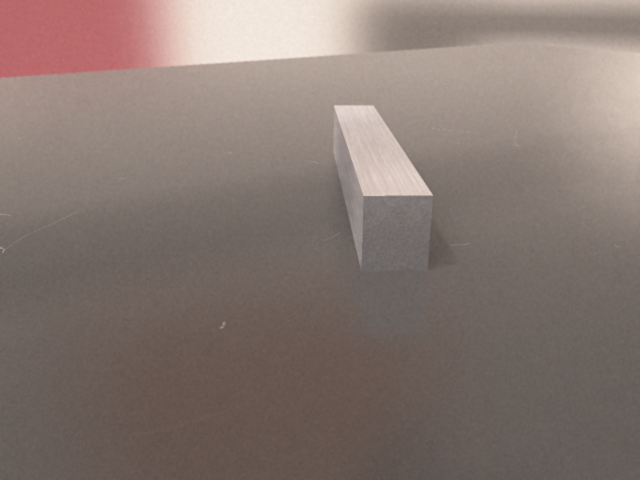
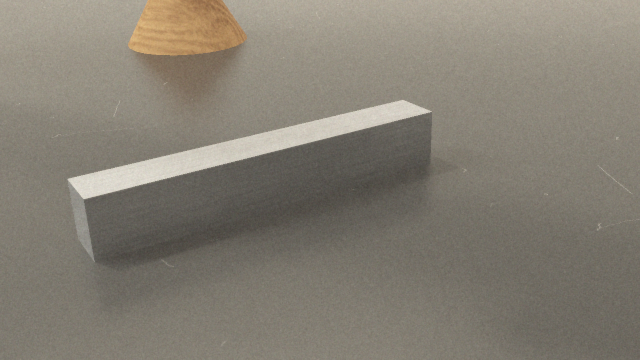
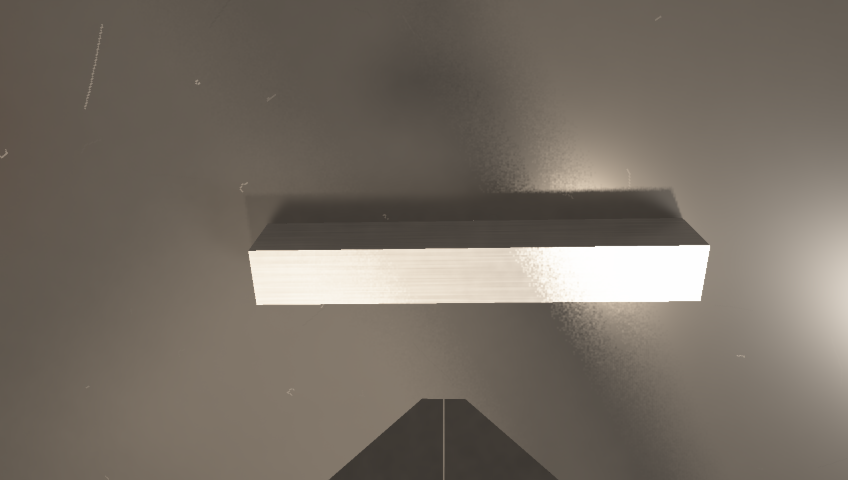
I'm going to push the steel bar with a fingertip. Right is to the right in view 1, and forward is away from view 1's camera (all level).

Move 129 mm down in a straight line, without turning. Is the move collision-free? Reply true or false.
false
